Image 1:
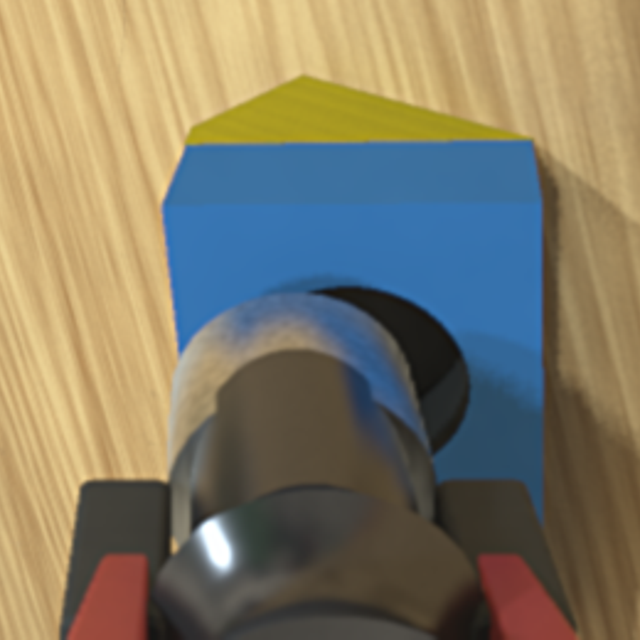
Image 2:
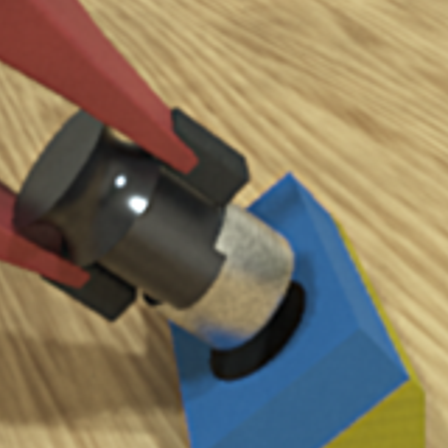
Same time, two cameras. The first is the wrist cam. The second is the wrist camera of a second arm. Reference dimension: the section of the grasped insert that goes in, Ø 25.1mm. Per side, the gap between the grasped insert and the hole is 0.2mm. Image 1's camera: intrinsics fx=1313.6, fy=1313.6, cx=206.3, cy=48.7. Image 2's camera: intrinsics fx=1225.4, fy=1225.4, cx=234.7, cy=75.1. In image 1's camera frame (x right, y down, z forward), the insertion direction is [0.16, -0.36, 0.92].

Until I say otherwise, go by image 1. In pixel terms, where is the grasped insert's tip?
[290, 393]

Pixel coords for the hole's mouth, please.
[355, 383]

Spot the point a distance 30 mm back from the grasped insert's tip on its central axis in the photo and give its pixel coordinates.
[312, 601]

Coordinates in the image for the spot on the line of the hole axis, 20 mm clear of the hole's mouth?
[344, 504]

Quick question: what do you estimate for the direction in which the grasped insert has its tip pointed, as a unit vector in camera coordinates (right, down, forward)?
[0.00, -0.32, 0.95]

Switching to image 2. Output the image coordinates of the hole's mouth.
[257, 329]

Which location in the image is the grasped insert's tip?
[250, 293]

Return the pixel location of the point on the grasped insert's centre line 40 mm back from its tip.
[88, 183]

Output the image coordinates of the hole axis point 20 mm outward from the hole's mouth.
[193, 266]

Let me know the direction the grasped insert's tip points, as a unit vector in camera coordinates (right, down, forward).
[0.75, 0.57, 0.35]

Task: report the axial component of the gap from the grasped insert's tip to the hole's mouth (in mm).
10.6 mm

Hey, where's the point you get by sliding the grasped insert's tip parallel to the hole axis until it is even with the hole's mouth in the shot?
[284, 327]

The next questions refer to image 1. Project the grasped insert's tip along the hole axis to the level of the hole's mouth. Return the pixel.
[300, 337]

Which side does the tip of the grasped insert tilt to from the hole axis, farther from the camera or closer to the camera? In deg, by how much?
Farther, 3 degrees

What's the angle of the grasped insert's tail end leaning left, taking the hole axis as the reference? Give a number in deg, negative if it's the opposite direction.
-9

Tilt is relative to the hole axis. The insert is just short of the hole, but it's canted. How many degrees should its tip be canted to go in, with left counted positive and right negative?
-9°

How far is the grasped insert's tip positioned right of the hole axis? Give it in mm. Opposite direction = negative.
-6.8

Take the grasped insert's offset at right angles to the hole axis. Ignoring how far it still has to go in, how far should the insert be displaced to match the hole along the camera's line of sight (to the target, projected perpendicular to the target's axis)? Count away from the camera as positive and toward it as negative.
+5.0 mm
